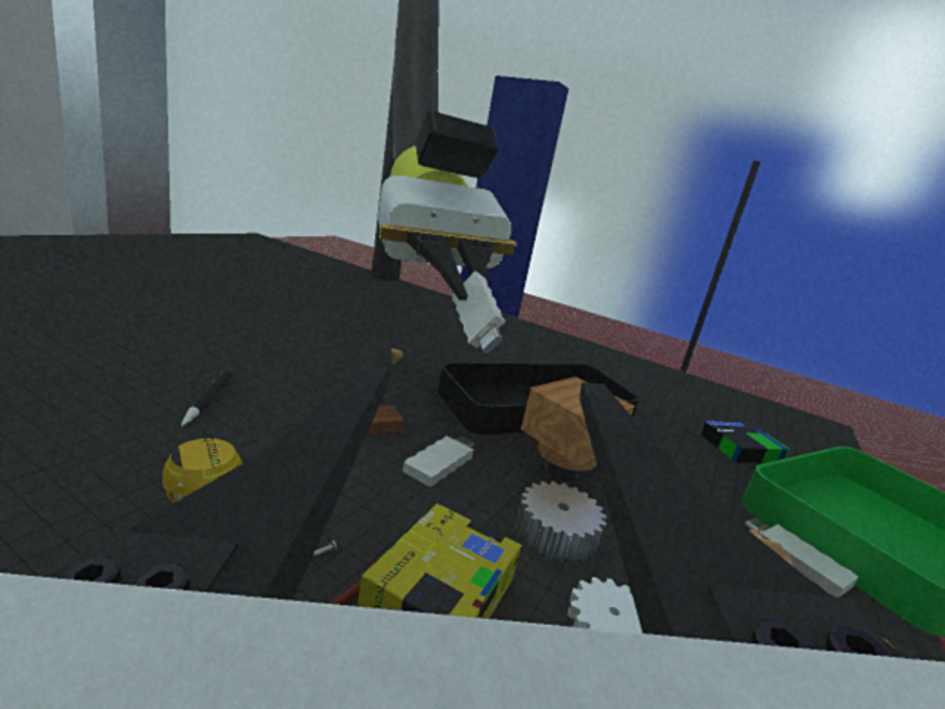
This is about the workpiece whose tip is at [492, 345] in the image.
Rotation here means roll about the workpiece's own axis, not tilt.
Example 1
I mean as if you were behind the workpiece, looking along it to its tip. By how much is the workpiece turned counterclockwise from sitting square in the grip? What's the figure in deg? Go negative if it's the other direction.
29

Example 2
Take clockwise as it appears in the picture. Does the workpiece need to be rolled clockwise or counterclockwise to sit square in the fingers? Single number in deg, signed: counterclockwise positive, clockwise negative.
29

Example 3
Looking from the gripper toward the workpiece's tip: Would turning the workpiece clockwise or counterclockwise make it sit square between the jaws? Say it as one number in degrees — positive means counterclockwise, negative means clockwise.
-29

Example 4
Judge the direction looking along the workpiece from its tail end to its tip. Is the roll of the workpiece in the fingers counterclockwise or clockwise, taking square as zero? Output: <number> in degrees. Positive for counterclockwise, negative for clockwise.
29
